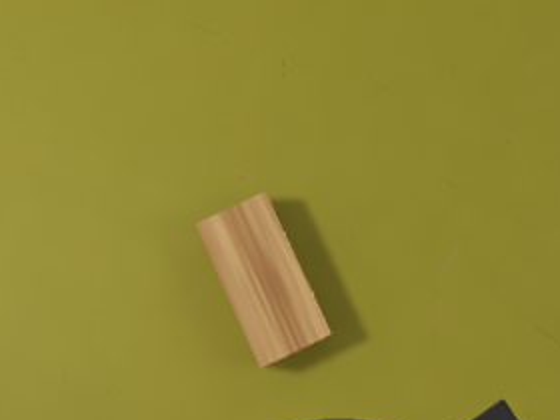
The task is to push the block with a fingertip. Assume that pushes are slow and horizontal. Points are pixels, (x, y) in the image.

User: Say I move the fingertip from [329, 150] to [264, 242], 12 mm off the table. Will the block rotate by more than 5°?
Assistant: Yes.
